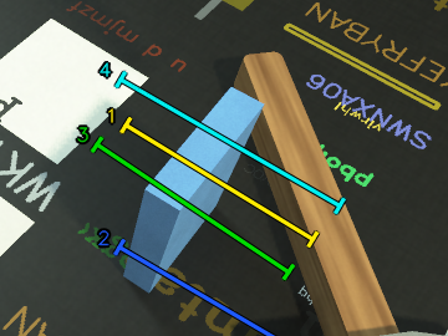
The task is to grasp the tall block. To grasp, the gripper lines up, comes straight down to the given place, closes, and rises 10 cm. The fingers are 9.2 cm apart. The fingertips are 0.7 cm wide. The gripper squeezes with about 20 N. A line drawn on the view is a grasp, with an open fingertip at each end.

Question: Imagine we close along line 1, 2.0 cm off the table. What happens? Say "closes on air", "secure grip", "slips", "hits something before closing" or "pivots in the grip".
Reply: secure grip
